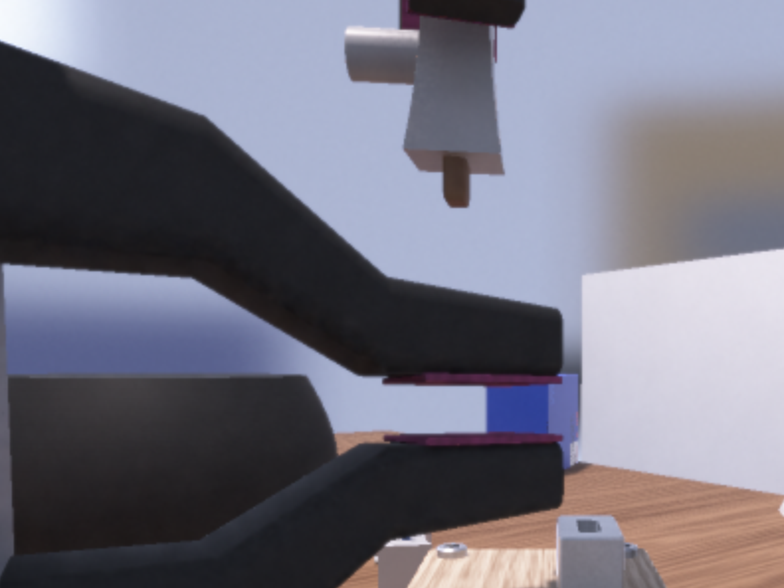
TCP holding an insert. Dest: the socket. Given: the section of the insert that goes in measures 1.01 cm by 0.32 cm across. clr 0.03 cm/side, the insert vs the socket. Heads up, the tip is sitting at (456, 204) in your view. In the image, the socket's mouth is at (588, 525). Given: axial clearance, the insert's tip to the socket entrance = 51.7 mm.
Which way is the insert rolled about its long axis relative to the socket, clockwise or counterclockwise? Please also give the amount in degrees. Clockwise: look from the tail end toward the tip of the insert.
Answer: Counterclockwise, 1°

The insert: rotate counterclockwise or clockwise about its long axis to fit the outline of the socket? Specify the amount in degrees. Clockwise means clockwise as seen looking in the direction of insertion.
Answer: Clockwise, 1°

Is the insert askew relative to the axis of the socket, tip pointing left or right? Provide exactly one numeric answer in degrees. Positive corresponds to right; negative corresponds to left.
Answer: -2

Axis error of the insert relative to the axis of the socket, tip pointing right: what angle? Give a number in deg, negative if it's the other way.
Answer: -2

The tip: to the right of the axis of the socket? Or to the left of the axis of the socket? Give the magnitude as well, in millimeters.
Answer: Left, 21.3 mm

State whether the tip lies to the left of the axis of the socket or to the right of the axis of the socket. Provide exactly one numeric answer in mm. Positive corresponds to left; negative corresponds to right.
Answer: 21.3

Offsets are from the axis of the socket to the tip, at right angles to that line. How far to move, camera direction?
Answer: 8.5 mm away from the camera.

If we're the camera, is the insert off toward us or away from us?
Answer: toward us
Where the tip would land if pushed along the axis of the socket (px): (459, 538)
